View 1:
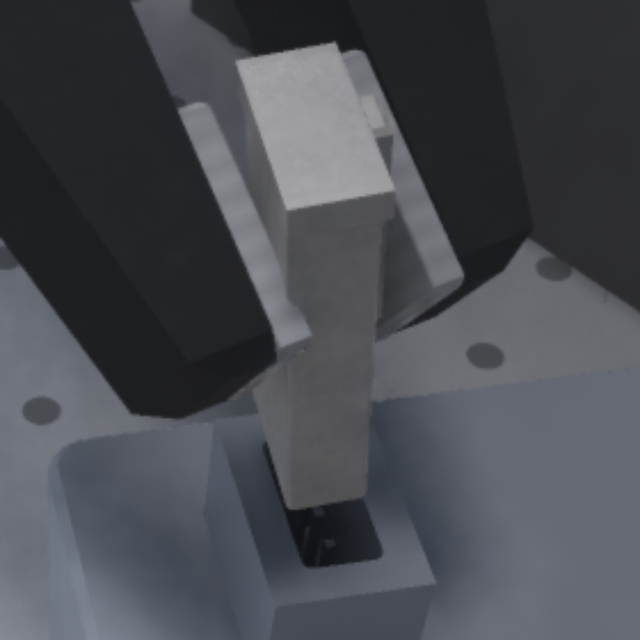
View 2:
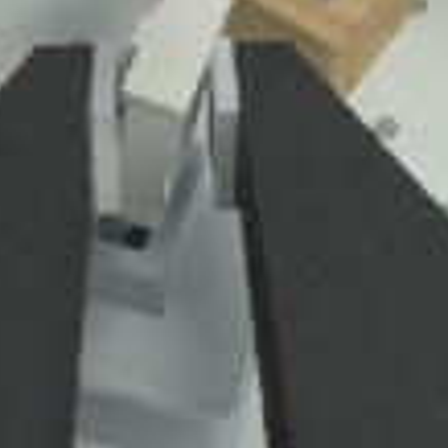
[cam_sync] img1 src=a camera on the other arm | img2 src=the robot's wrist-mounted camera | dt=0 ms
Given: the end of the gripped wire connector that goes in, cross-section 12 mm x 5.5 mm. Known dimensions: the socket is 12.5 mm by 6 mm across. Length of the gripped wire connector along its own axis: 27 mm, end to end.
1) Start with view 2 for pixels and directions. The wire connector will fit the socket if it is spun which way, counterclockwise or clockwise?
counterclockwise
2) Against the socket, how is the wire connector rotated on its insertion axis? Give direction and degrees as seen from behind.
Clockwise 2°
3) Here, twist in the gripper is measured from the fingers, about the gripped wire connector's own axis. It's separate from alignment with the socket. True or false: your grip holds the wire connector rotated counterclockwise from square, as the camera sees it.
False
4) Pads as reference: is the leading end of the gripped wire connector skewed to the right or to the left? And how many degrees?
Left, 6°
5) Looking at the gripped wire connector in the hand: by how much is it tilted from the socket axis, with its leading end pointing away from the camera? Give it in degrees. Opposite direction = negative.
2
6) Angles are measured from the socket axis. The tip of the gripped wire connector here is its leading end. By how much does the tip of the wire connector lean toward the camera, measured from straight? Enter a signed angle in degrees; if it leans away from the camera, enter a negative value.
-2°
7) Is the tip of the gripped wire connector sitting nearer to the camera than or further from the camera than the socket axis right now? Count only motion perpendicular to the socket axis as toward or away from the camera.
Nearer
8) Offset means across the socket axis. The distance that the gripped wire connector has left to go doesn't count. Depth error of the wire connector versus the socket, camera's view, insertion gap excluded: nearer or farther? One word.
nearer
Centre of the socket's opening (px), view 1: (321, 498)
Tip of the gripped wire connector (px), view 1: (307, 441)
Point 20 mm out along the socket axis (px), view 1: (362, 286)
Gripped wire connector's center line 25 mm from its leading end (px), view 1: (311, 148)
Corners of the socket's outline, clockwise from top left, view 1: (260, 441), (337, 431), (386, 558), (304, 569)
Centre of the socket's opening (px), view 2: (136, 197)
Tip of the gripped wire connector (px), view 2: (150, 176)
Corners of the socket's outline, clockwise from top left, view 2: (128, 144), (178, 158), (144, 252), (92, 237)
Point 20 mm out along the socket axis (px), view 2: (130, 103)
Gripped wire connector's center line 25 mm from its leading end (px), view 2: (176, 52)
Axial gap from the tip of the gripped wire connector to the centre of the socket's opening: 6.1 mm
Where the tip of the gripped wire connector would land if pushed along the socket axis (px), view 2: (151, 202)
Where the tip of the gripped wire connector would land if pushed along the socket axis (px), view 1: (297, 500)
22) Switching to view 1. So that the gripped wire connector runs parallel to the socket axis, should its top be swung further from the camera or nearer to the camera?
Further
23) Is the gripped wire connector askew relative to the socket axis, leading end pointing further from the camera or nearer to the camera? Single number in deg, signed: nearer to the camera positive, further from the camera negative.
-3
